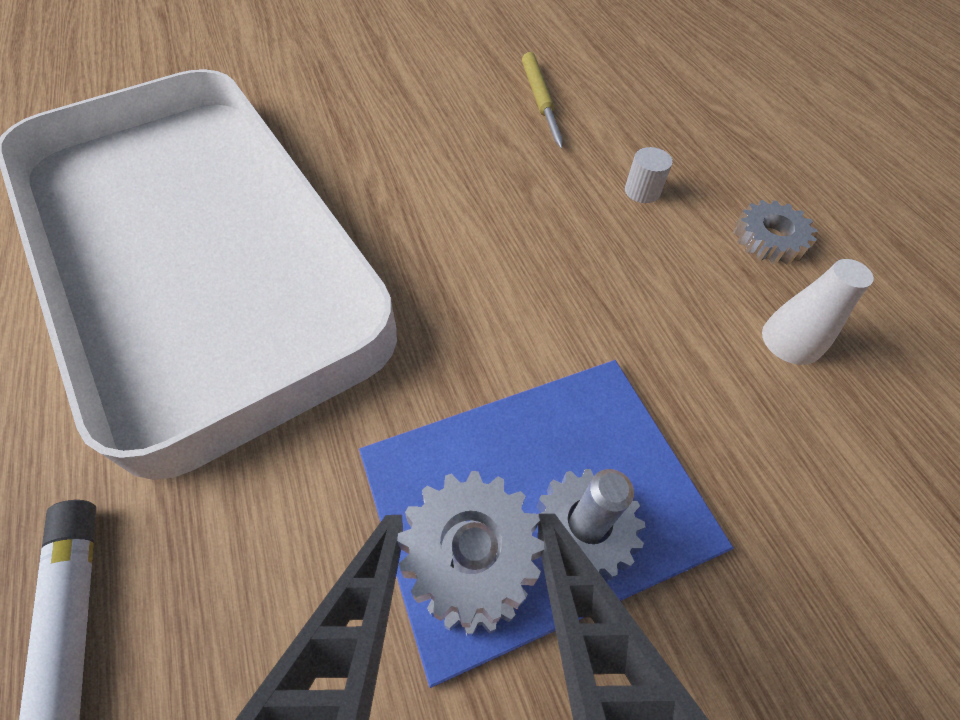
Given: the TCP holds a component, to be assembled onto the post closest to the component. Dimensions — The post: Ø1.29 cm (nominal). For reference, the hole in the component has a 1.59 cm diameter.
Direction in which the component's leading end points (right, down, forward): [-0.04, 0.54, 0.84]
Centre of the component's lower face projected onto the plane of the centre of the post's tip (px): (470, 550)
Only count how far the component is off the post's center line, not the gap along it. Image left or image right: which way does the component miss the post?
Image left
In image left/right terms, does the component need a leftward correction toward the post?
No
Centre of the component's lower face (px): (470, 549)
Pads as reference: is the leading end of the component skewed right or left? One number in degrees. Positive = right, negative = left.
-1
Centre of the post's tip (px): (474, 543)
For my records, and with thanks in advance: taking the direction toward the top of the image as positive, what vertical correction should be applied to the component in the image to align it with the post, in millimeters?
+2 mm
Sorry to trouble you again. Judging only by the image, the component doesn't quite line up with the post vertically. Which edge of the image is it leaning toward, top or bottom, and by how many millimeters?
Bottom, 2 mm
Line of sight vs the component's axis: 13°
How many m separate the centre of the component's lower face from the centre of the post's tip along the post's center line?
Hard to tell from nearly end-on: roughly 0.000 to 0.008 m. A side view would help.
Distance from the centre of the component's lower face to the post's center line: 0.002 m
